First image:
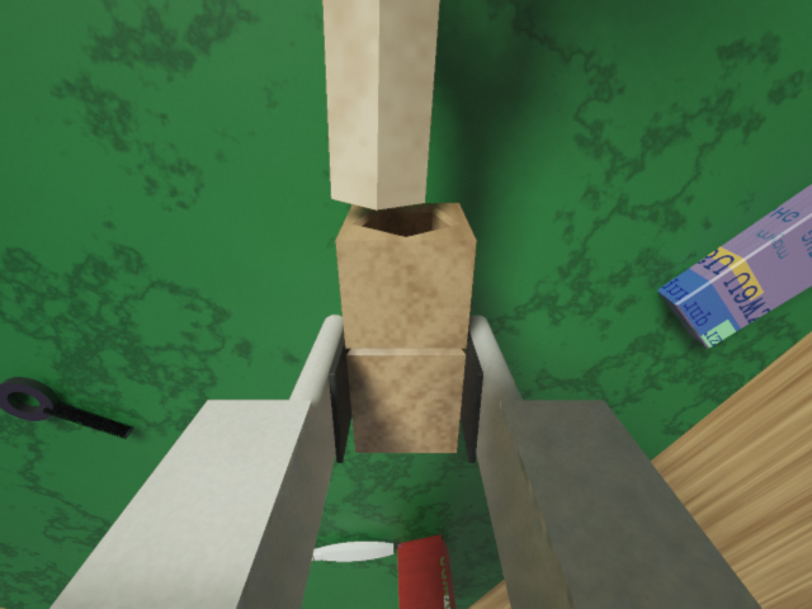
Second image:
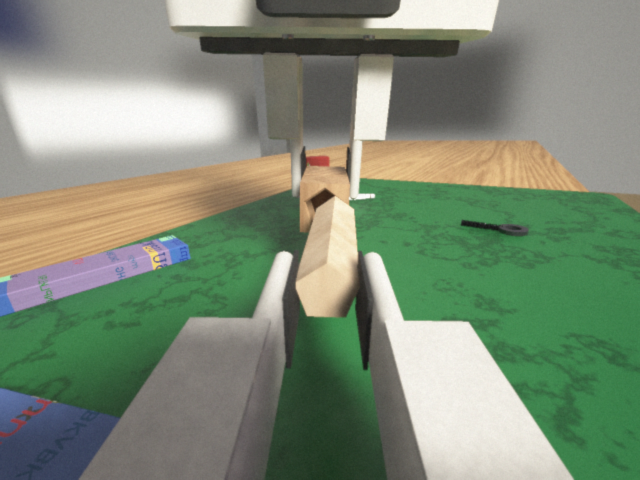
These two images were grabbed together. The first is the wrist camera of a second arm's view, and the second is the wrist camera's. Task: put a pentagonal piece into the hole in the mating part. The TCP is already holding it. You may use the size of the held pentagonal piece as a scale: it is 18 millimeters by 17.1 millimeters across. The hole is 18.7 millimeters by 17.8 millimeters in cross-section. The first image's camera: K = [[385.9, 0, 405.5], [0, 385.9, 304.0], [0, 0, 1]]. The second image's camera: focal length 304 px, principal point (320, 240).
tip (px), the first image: (379, 197)
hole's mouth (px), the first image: (406, 218)
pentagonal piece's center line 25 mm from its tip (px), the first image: (381, 47)
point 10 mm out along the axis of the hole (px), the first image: (406, 166)
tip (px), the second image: (335, 214)
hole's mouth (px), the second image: (324, 209)
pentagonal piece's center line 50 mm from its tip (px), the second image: (330, 260)
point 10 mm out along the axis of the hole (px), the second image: (323, 215)
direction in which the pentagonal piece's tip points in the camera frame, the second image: [0.08, -0.38, 0.92]
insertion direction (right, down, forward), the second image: [0.03, -0.38, 0.92]
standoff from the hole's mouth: 4.0 mm
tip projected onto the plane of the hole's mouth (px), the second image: (334, 212)
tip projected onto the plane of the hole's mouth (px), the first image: (379, 216)

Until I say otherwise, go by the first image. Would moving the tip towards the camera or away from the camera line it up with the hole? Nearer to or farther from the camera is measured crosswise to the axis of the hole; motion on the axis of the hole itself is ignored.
towards

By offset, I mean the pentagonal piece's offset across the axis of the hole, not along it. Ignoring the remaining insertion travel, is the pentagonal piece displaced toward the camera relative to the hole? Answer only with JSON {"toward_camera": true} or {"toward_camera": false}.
{"toward_camera": false}

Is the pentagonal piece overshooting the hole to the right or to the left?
left

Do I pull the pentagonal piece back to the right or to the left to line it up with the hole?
right

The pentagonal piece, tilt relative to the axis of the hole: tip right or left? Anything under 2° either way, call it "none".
left

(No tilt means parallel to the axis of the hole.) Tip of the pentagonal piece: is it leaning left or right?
Left.

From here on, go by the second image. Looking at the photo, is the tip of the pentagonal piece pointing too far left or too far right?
It's pointing too far right.

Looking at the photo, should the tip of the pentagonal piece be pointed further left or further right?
It should be pointed further left.
